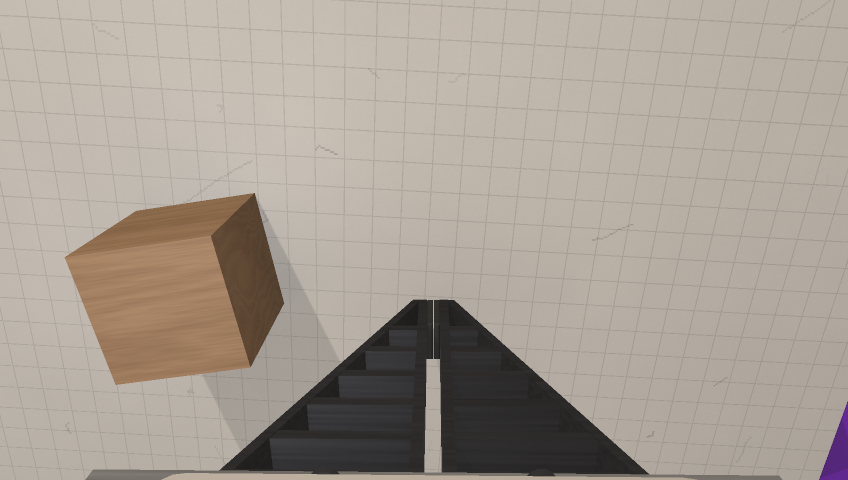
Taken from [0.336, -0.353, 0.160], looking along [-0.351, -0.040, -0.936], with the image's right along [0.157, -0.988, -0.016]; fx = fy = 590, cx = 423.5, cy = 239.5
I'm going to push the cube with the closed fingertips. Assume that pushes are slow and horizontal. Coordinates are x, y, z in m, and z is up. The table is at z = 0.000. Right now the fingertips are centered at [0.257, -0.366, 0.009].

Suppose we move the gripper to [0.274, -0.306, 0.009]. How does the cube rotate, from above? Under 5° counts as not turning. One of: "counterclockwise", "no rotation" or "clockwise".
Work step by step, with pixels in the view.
The push goes from [433, 316] to [226, 229].
In the view, it goes mostly left.
The center of mass is at [189, 283]. Projected to the push's height, it's at [200, 271].
The push's line passes above the center of mass.
Pushing left, above the center of mass, turns it counterclockwise.
Answer: counterclockwise
